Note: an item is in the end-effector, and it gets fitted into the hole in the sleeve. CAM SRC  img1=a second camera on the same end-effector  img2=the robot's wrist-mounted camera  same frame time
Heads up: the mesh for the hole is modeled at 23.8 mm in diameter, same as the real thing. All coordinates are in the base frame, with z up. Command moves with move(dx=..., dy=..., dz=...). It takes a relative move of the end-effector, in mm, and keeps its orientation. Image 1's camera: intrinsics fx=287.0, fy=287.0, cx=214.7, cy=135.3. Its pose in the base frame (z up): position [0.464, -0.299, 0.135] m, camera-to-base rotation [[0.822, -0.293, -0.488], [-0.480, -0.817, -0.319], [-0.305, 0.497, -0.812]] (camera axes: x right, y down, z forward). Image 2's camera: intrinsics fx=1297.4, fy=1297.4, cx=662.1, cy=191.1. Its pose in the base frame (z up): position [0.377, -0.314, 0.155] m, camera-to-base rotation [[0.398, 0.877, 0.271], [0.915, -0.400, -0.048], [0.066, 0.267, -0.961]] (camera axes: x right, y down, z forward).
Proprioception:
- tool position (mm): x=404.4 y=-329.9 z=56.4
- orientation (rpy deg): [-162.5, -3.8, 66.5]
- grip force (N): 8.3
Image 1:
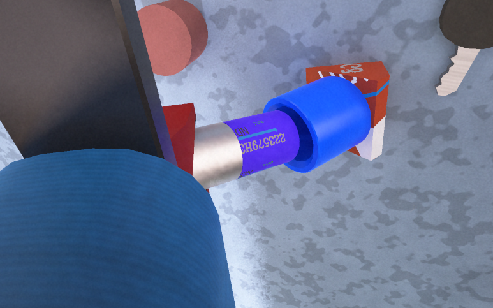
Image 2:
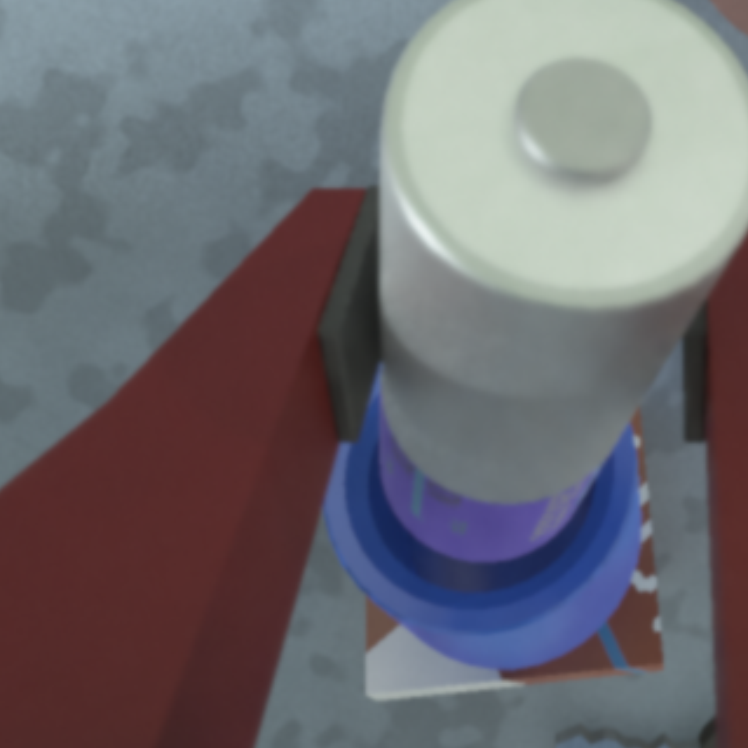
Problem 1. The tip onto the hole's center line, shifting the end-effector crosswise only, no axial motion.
move(dx=0.0, dy=-1.1, dz=0.3)
